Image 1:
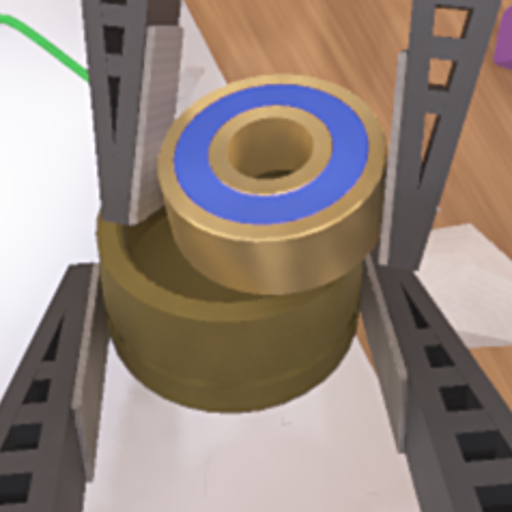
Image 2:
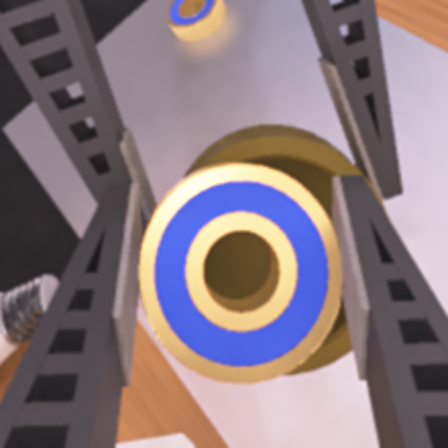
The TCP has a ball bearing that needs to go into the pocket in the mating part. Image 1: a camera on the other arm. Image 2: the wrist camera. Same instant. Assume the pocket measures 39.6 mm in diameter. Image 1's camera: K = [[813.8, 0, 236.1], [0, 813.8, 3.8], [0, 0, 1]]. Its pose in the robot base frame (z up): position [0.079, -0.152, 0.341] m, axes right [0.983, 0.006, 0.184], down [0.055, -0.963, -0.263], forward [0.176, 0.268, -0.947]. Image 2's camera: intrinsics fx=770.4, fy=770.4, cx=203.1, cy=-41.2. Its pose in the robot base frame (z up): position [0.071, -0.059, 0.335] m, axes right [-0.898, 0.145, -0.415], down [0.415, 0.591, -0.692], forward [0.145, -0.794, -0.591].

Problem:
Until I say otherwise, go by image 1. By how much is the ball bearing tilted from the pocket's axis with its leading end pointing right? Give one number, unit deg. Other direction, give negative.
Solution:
6
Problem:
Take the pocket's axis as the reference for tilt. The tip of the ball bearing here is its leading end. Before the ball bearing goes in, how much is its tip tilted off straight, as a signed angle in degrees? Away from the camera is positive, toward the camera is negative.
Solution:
+7°
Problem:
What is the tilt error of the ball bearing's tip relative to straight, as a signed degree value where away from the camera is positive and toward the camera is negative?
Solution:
+7°
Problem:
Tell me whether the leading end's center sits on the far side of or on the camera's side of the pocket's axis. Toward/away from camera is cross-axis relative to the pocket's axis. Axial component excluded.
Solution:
Camera's side
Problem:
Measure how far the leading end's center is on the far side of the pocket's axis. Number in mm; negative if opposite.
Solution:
-3
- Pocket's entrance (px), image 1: (229, 213)
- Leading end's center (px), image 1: (278, 200)
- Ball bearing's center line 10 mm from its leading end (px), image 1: (272, 160)
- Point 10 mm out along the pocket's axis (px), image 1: (228, 170)
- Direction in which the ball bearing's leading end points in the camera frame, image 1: [0.13, 0.82, 0.56]
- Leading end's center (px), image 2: (235, 260)
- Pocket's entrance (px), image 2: (278, 254)
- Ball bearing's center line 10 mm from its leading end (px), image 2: (240, 268)
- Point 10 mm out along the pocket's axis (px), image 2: (282, 268)
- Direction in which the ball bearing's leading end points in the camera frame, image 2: [-0.04, 0.24, 0.97]
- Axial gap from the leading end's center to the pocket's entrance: 5 mm
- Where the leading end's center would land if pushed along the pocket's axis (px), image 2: (235, 253)
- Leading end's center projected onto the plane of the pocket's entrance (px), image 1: (278, 222)
